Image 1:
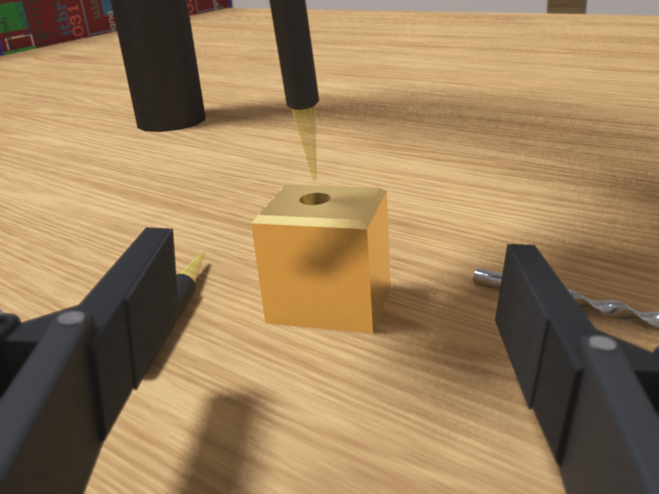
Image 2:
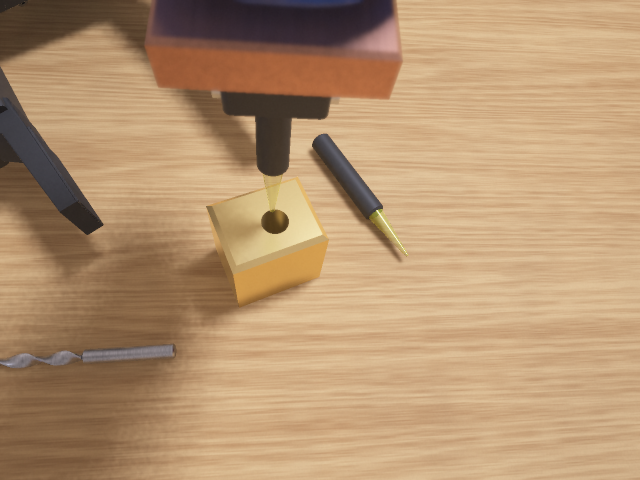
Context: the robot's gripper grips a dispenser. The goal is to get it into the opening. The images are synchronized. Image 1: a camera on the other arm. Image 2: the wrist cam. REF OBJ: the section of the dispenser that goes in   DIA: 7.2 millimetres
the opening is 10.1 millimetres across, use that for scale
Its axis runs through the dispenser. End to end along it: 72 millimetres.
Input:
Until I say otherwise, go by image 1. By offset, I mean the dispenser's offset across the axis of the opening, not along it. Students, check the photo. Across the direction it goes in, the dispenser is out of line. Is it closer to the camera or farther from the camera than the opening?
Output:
Closer
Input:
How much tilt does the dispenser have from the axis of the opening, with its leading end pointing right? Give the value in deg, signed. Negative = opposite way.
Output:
3
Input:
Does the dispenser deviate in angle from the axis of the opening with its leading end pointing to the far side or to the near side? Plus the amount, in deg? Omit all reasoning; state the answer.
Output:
Far side, 3°
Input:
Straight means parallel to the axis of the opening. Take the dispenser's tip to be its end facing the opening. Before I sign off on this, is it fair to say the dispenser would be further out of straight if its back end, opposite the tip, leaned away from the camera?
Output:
No
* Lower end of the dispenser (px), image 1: (314, 179)
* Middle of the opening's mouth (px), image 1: (315, 198)
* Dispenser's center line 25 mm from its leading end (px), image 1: (303, 102)
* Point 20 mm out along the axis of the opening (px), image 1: (309, 138)
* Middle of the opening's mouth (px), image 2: (275, 221)
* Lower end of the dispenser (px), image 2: (272, 210)
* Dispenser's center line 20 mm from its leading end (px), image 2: (272, 174)
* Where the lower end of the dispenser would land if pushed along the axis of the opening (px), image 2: (272, 220)
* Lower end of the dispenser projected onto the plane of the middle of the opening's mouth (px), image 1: (316, 200)
